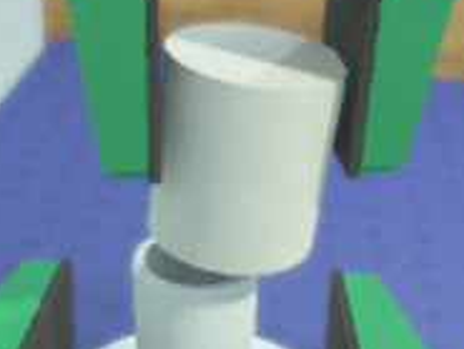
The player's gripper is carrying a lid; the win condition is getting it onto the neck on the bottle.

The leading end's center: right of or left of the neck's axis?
Right
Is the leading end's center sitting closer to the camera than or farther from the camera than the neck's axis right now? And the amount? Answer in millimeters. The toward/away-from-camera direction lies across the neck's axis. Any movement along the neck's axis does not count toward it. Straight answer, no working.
0.1 mm closer
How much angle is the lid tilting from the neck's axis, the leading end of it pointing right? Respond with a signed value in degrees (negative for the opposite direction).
-6
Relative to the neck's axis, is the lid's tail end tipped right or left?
Right
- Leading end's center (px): (229, 232)
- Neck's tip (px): (195, 257)
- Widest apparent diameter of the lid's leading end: 164 px
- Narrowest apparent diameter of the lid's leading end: 81 px
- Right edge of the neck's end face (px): (257, 258)
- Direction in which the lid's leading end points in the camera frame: [-0.13, 0.83, 0.54]
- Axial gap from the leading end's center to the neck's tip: 3.0 mm
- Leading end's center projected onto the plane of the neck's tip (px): (228, 258)
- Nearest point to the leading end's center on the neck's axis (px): (195, 231)
